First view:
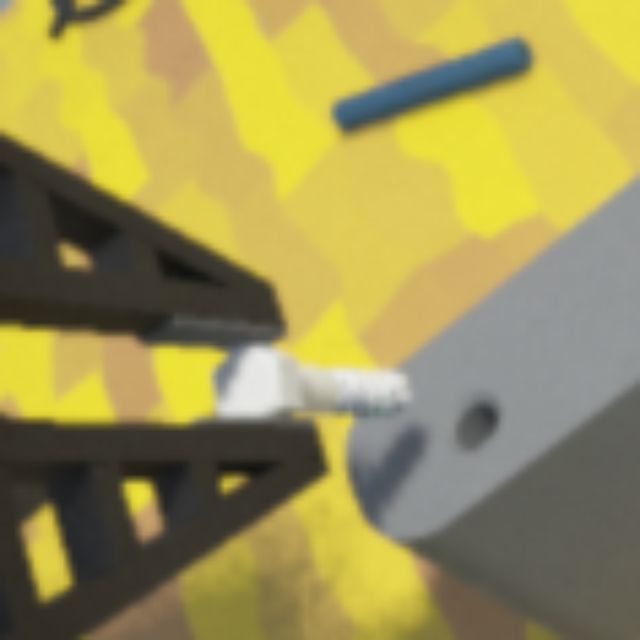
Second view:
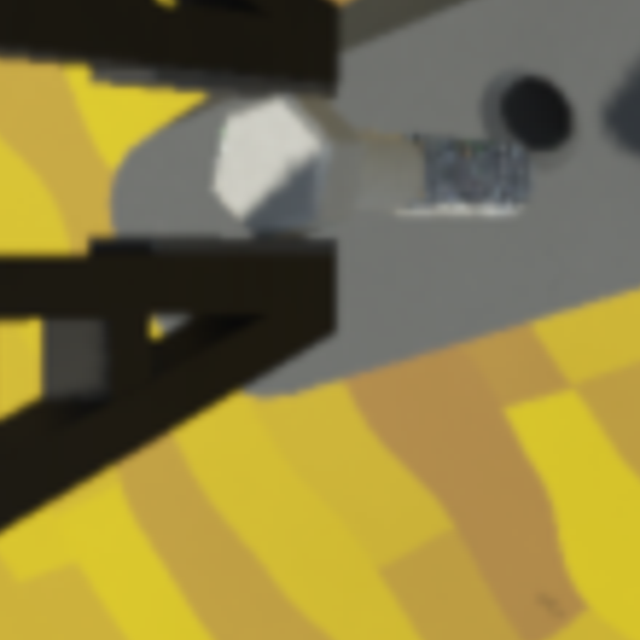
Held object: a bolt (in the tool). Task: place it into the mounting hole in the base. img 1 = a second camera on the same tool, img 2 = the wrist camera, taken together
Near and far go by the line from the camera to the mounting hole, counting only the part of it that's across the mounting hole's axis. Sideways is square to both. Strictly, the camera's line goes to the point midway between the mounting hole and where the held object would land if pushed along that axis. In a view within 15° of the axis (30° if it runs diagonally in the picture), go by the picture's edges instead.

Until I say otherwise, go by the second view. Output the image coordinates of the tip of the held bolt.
(503, 178)

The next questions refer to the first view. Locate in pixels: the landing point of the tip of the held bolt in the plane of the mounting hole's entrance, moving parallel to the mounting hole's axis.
(446, 433)

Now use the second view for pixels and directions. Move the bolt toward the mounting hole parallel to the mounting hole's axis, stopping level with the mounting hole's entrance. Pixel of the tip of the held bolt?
(572, 119)

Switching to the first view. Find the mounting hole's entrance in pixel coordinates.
(471, 422)

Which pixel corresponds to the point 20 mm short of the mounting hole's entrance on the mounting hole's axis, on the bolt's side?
(362, 345)

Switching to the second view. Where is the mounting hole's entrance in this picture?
(530, 120)

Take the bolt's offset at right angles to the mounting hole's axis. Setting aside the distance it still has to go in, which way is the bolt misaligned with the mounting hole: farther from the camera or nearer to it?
Nearer

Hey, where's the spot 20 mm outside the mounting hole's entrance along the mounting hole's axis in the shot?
(392, 236)

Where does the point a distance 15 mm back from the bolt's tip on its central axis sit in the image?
(381, 171)

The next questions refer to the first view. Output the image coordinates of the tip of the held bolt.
(390, 394)

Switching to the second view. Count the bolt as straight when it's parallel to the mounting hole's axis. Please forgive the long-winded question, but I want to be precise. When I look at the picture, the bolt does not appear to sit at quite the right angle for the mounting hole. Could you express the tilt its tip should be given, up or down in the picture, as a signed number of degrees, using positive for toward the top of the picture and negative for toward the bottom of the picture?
+21°

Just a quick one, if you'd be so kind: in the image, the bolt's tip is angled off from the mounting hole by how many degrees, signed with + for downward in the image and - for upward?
+21°
